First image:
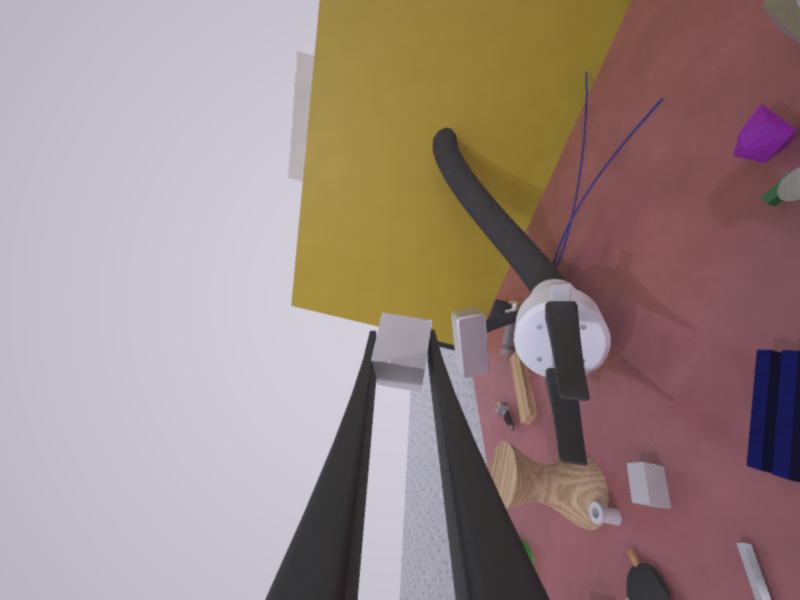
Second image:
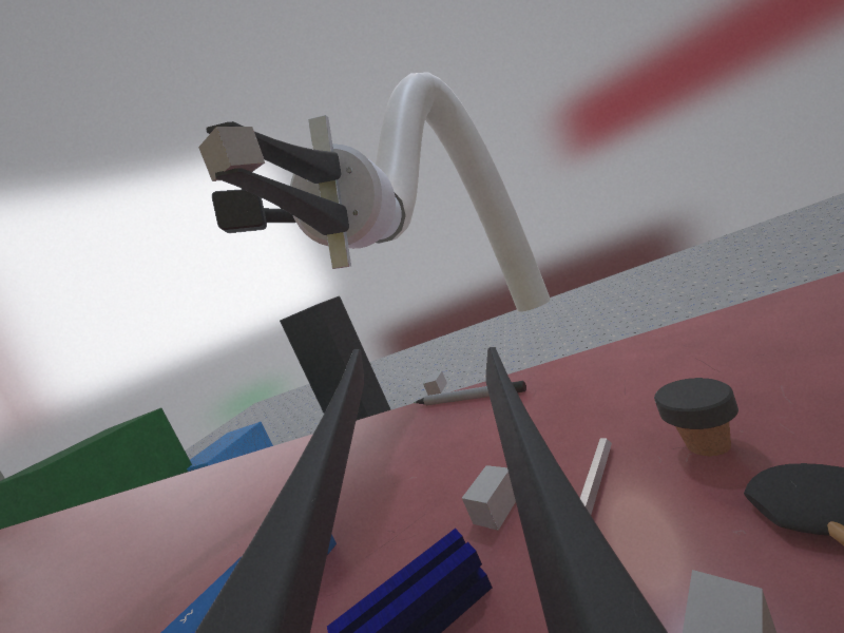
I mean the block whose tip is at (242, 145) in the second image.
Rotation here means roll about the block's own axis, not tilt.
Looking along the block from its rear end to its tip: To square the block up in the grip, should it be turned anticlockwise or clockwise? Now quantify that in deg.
11° anticlockwise
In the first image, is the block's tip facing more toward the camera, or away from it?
away
